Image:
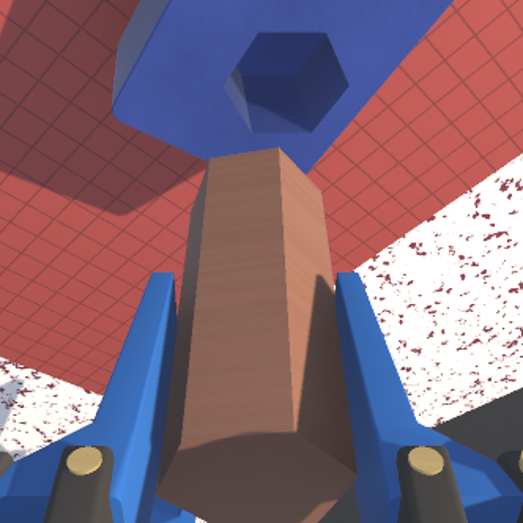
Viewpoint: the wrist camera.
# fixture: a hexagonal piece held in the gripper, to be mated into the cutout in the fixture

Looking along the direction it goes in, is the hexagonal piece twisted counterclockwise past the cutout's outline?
Yes.
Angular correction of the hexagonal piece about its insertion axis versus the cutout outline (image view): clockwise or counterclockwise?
clockwise
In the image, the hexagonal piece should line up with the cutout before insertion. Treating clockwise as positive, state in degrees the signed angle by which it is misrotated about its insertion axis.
-14°
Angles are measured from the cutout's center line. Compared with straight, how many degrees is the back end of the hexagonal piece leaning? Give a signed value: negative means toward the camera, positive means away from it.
-5°
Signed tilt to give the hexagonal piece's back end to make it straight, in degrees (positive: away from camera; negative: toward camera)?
+5°
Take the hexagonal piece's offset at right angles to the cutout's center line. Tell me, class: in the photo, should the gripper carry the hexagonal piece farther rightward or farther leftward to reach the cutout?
It should carry it farther rightward.
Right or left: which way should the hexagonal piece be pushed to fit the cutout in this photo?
It should be pushed to the right.
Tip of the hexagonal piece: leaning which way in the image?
Right
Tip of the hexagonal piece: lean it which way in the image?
Left
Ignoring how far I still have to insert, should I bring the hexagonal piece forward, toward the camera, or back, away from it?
I should bring it forward.
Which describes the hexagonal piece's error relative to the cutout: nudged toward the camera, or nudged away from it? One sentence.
It's nudged away from the camera.
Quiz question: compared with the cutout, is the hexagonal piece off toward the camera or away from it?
Away from it
